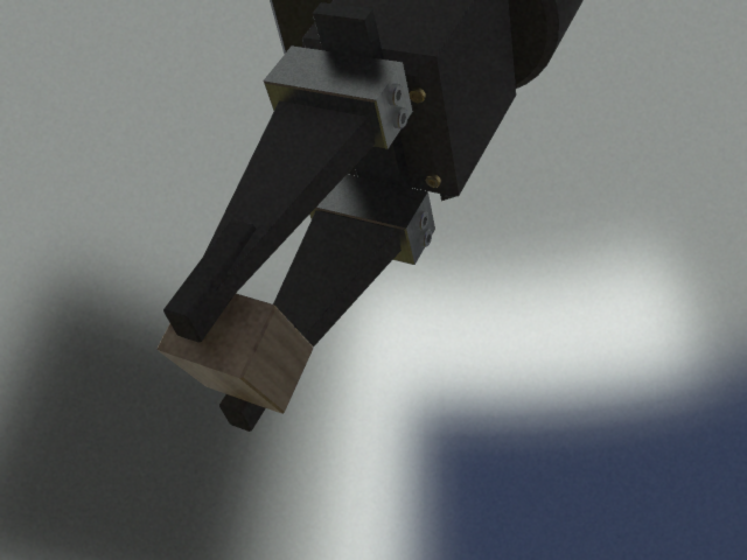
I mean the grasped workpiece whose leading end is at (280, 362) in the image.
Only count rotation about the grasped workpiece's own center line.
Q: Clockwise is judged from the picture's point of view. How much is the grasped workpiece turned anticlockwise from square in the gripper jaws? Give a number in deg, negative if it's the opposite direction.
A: 14
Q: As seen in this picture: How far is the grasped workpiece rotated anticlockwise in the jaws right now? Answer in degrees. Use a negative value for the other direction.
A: 14
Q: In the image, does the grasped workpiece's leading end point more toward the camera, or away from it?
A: Toward
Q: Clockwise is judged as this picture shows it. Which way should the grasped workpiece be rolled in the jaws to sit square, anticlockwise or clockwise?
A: Clockwise
